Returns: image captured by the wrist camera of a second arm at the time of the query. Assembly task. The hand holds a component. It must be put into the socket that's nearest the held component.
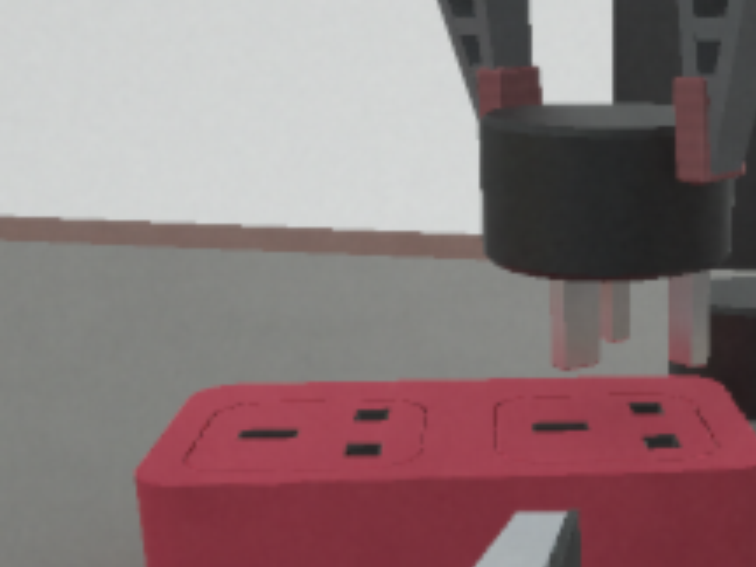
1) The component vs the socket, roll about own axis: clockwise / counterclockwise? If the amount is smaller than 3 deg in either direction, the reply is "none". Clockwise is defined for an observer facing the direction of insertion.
counterclockwise
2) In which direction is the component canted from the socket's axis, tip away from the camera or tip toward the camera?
away
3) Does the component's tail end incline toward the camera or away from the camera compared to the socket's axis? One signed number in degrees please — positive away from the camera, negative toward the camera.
-2
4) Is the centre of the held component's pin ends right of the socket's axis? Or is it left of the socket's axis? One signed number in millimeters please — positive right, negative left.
1
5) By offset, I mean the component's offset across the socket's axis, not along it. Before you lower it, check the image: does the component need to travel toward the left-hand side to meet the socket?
Yes
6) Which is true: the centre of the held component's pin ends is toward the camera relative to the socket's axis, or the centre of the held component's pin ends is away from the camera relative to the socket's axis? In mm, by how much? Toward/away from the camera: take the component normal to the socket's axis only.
Hard to tell from this view: somewhere between 2 mm away and 13 mm away. A closer look or another angle would help.
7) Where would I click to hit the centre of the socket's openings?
(601, 425)
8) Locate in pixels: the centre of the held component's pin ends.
(608, 359)
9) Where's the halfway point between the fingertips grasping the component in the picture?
(607, 168)
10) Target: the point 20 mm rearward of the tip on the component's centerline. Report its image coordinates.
(608, 249)
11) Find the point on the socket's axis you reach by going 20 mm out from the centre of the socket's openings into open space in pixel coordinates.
(601, 316)
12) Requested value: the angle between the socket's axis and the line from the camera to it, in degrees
74
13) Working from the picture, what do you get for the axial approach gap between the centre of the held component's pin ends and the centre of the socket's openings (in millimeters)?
11
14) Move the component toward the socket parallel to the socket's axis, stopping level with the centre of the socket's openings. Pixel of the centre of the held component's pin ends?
(608, 419)
